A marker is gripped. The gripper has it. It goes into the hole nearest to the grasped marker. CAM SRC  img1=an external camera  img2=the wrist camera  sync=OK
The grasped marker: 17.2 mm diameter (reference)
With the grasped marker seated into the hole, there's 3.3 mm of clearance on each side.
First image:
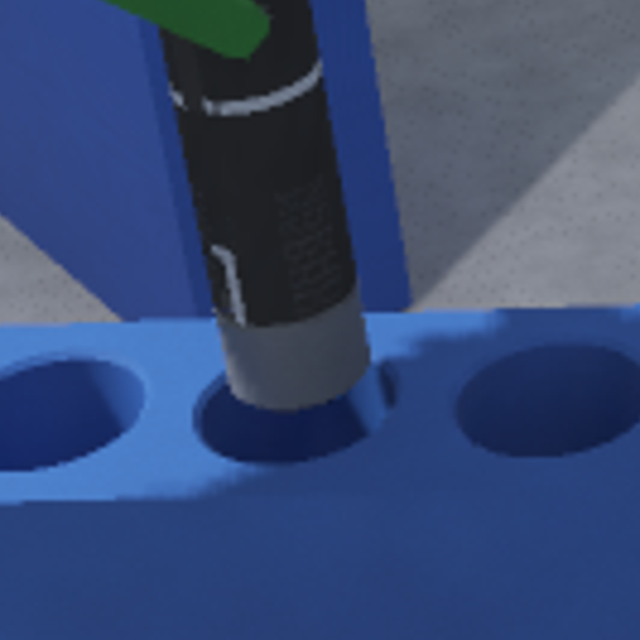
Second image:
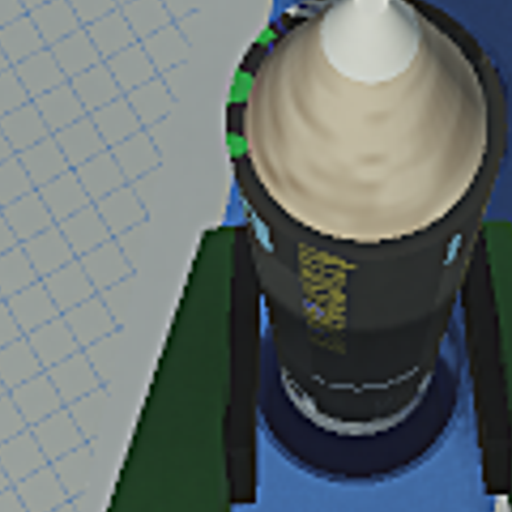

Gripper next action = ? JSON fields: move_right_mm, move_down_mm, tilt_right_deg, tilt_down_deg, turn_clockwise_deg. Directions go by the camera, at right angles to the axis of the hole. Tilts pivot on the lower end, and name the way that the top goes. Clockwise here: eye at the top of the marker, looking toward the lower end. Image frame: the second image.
{"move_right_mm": 0.2, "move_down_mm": 1.1, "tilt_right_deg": 0, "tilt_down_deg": 0, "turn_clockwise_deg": 0}
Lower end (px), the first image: (301, 373)
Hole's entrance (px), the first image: (296, 400)
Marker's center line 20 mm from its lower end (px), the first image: (274, 231)
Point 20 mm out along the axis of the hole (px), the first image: (270, 259)
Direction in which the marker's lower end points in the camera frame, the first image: [0.10, 0.91, 0.40]
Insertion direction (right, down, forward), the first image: [0.10, 0.91, 0.41]
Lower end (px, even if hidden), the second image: (356, 359)
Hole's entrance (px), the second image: (357, 373)
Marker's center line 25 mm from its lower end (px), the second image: (358, 323)
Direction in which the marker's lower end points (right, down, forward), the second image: [-0.07, 0.17, 0.98]
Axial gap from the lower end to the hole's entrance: 3.6 mm
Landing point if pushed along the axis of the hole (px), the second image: (356, 363)
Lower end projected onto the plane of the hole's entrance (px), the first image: (305, 398)
